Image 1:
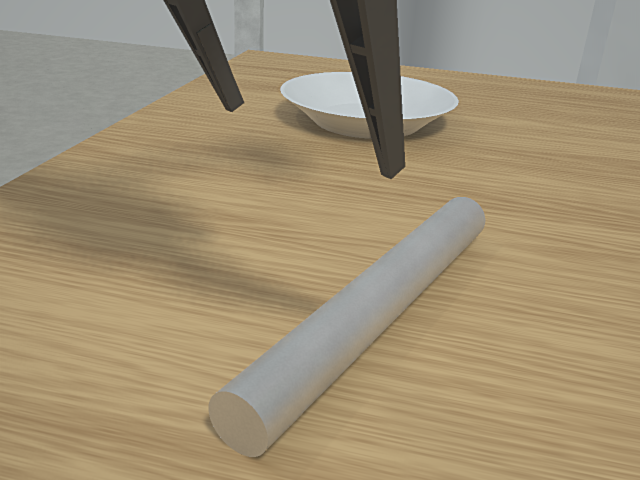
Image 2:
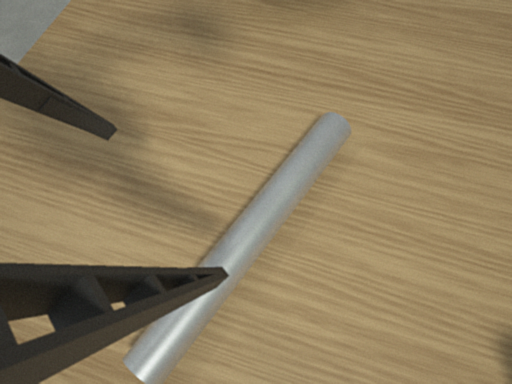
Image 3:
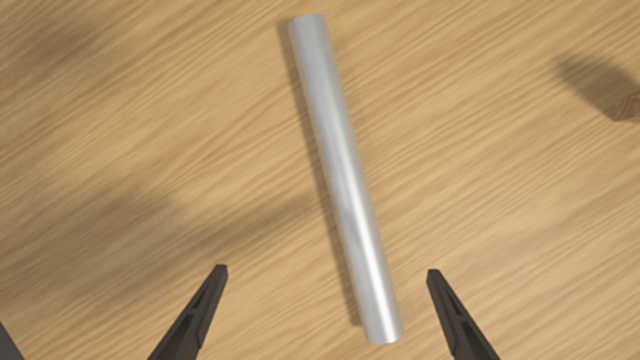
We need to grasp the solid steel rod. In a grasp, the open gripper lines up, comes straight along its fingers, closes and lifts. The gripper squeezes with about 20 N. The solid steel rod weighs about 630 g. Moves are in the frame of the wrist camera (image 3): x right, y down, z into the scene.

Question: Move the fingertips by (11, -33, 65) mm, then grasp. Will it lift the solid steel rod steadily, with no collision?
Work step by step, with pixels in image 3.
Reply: Open fingertips: (276, 183) and (412, 186)
Their height above the table: 19 mm
Way in: clear.
The fingers overlap it by 6 mm from their tips.
They meet a corner or a slope.
That's too steep for friction to hold.
Answer: No

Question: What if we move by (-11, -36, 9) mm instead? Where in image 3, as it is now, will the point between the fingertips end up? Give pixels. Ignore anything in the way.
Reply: (299, 180)

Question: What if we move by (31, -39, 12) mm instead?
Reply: (400, 173)
